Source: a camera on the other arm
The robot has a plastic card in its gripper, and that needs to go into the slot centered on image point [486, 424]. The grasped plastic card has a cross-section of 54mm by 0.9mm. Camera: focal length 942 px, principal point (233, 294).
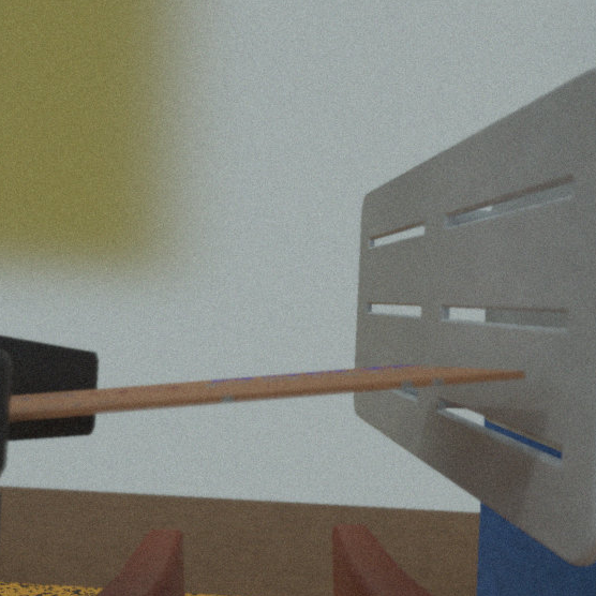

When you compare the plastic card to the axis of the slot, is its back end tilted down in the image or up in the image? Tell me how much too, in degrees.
down, 6.8 deg

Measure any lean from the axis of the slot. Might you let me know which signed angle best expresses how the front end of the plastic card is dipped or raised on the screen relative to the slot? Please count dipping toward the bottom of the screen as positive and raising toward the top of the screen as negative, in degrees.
-6.8°

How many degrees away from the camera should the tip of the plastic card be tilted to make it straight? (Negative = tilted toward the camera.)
-1.5°

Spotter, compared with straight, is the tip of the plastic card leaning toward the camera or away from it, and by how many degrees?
Away from the camera, 1.5°

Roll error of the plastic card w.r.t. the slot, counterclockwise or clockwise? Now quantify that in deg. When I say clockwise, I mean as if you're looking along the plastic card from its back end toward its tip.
counterclockwise, 3.3 deg

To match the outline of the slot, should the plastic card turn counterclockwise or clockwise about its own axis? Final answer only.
clockwise

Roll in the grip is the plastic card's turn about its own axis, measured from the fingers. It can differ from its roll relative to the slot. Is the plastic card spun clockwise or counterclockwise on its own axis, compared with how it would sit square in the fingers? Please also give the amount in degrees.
clockwise, 0.7 deg

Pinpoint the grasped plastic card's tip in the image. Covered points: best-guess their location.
(454, 370)

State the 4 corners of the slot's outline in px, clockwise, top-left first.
(437, 398), (559, 447), (558, 464), (436, 409)

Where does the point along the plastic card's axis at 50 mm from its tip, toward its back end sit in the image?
(116, 397)

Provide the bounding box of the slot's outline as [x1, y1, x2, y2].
[436, 398, 559, 464]

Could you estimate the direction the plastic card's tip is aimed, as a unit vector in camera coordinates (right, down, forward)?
[0.99, -0.07, 0.09]

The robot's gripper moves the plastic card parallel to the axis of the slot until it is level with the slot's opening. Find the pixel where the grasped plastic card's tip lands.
(488, 371)
